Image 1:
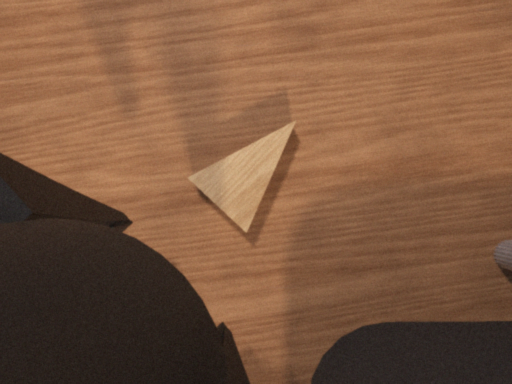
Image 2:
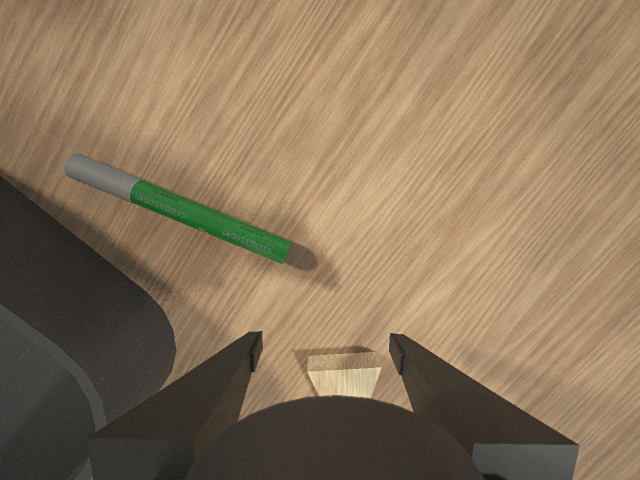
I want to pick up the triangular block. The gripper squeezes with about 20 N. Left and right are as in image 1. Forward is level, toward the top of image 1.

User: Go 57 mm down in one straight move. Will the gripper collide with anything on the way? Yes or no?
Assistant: Yes
